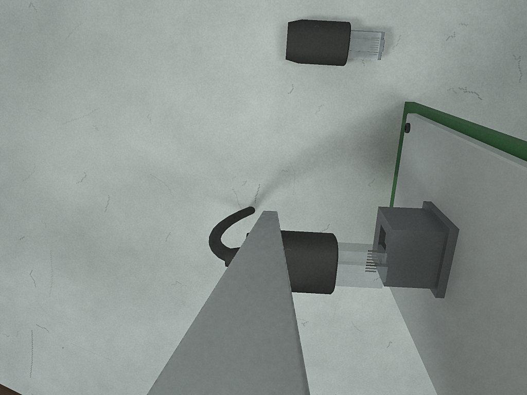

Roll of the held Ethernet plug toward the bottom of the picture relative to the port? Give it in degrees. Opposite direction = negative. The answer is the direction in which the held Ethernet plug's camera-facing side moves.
-4
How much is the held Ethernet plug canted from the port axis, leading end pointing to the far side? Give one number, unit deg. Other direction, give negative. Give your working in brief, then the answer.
If it were straight, the held Ethernet plug would be seen about 75° from end-on
It's seen about 73° from end-on
Its rear end leans 75 - 73 = 2° to the near side, so its leading end points to the far side
Final answer: 2
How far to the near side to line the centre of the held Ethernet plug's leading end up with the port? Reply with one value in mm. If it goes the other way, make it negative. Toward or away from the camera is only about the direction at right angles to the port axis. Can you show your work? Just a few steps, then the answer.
Leading end at (382, 266), port at (381, 244)
Gap along the axis ≈ 2.6 mm
Pushed straight in, it lands at (390, 266)
Its miss has a component of 9.9 px to the near side
Scale that way ≈ 0.86 px/mm
Offset = 9.9 / 0.86 = 11.5 mm
Final answer: -11.5
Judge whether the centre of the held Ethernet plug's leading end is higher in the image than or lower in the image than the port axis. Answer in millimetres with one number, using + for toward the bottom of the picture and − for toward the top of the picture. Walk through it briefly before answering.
Leading end at (382, 266), port at (381, 244)
Gap along the axis ≈ 2.6 mm
Pushed straight in, it lands at (390, 266)
Its miss has a component of 21.6 px toward the bottom of the picture
Scale that way ≈ 3.13 px/mm
Offset = 21.6 / 3.13 = 6.9 mm
Final answer: 6.9
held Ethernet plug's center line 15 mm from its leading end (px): (333, 263)
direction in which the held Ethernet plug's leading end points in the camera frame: [1.00, 0.06, 0.00]
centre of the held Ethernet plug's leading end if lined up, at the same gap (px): (373, 244)
